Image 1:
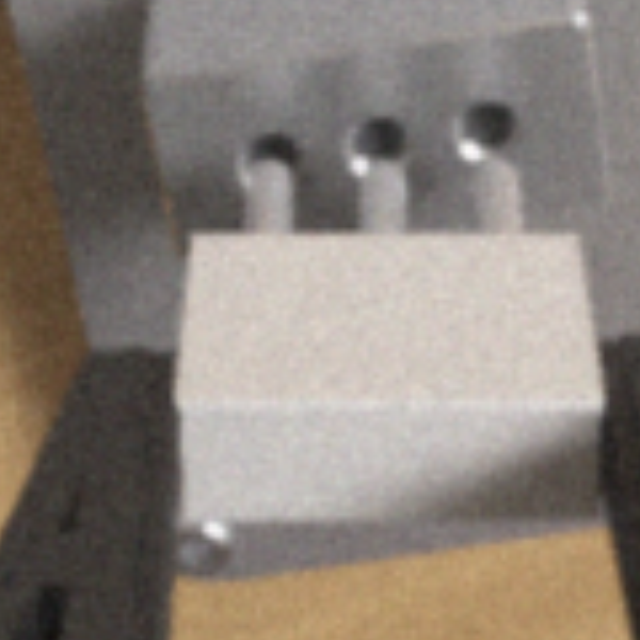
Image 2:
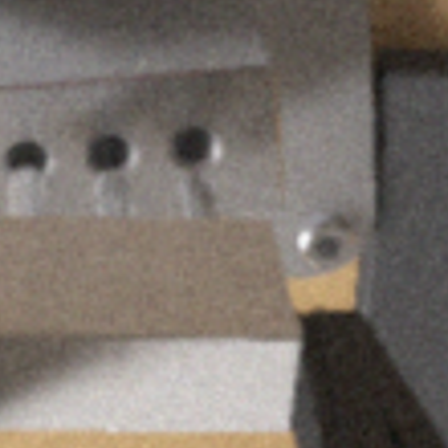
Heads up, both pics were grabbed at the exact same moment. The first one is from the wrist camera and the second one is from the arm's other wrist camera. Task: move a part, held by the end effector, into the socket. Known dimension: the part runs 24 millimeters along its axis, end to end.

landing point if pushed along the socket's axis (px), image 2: [110, 157]
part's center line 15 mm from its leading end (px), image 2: [126, 299]
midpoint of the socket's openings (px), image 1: [379, 146]
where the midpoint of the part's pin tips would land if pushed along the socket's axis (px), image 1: [379, 144]
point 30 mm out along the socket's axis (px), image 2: [127, 412]
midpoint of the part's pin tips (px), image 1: [381, 179]

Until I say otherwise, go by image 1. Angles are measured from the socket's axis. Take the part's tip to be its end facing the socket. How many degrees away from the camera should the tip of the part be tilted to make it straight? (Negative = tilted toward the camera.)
2°

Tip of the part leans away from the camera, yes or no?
No

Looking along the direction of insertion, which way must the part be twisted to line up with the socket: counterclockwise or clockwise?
counterclockwise

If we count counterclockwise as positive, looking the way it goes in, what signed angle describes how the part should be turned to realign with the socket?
8°
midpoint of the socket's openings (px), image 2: [110, 155]
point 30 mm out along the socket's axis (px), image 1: [406, 482]
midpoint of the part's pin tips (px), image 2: [112, 184]

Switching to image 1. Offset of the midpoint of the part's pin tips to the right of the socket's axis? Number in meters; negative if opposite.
0.0000

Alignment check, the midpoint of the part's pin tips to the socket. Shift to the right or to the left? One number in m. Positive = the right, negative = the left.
0.0000
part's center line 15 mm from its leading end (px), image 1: [386, 343]

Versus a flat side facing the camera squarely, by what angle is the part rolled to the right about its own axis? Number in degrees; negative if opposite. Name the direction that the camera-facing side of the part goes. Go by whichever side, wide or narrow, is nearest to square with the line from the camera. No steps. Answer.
1
